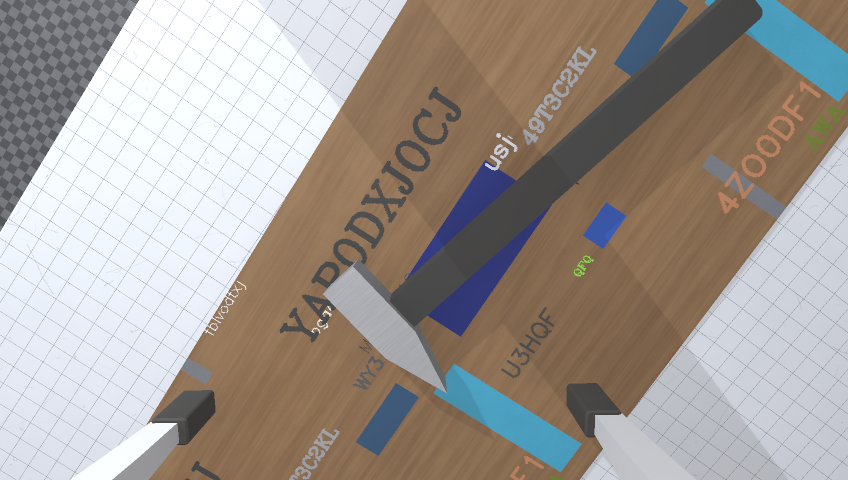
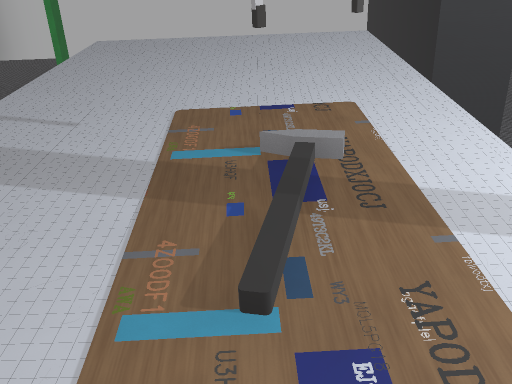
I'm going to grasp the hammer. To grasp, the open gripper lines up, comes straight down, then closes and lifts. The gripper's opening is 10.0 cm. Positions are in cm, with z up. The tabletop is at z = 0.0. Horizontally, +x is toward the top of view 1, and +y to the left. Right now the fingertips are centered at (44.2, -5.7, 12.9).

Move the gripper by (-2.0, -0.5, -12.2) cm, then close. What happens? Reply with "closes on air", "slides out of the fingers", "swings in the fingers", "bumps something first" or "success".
success

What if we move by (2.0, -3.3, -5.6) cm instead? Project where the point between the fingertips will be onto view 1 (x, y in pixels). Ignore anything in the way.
(483, 284)

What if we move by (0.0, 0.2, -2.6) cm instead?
(389, 362)

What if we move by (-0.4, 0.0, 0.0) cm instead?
(391, 412)

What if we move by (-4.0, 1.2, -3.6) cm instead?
(365, 454)
